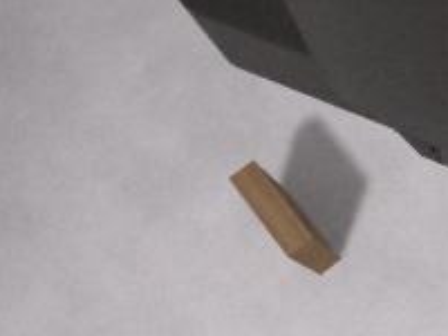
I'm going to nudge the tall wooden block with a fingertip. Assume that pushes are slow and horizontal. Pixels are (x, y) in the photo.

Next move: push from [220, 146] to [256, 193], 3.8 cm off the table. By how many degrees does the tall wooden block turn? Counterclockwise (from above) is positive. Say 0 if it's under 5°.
0
